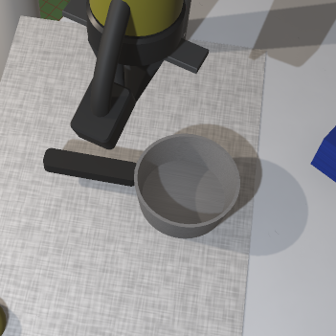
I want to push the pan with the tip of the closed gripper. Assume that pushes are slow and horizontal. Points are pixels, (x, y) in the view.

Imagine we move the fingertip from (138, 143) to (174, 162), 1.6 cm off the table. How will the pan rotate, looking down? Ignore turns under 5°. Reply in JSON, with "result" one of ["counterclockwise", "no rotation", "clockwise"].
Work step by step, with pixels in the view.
In the view, it goes mostly right.
The center of mass is at (176, 189).
The push's line passes above the center of mass.
Pushing right, above the center of mass, turns it clockwise.
Answer: {"result": "clockwise"}
